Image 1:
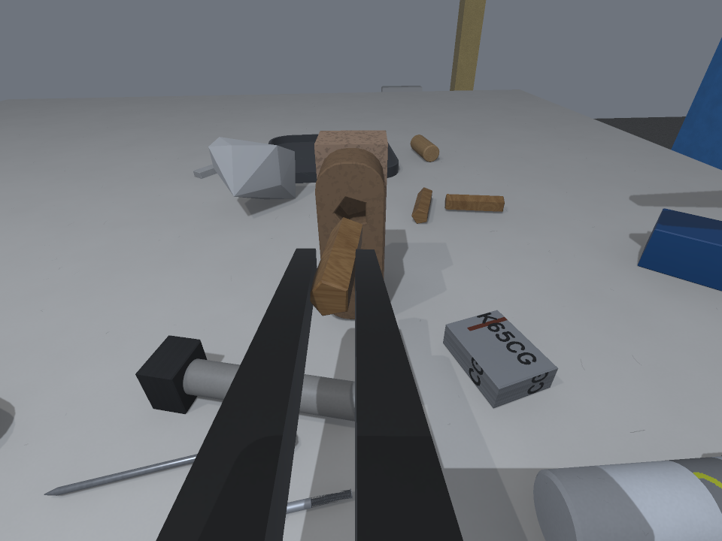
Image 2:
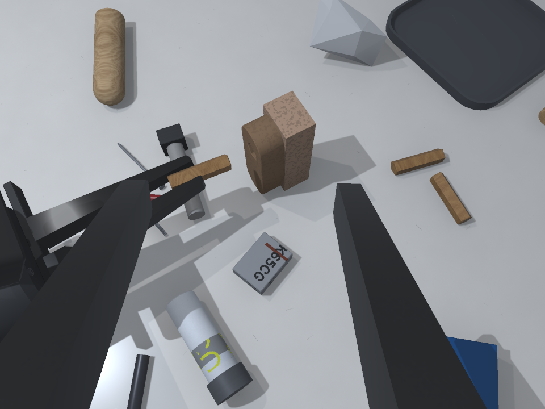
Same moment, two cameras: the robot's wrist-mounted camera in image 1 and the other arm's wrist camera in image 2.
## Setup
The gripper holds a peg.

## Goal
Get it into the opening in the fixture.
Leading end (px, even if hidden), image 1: (348, 232)
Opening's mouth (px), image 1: (351, 213)
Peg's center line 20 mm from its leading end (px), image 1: (341, 257)
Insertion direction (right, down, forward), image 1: [0.02, -0.56, 0.83]
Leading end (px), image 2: (228, 161)
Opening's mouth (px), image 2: (251, 151)
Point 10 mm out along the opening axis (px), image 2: (239, 157)
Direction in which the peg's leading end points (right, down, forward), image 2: [0.91, -0.37, 0.21]
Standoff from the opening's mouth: 18.4 mm
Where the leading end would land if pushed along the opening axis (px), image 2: (251, 149)
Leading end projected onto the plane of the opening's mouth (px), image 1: (350, 211)
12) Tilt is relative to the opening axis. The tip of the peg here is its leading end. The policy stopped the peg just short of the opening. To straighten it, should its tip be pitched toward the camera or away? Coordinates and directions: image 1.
Its tip should be pitched toward the camera.
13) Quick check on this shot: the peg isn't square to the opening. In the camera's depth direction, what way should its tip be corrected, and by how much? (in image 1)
Toward the camera, 3°
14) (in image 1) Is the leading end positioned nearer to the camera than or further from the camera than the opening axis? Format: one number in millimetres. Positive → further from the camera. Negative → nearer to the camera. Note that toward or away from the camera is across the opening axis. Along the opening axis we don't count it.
-0.9
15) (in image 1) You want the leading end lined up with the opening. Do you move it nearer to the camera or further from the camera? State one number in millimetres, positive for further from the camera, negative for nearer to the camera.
0.9
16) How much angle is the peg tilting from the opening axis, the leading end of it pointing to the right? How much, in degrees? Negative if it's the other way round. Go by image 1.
5
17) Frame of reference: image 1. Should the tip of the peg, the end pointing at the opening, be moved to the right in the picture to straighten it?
No
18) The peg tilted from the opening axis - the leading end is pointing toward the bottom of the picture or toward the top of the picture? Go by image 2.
Down
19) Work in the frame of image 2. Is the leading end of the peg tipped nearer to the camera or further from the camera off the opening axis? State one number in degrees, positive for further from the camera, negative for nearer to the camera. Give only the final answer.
1
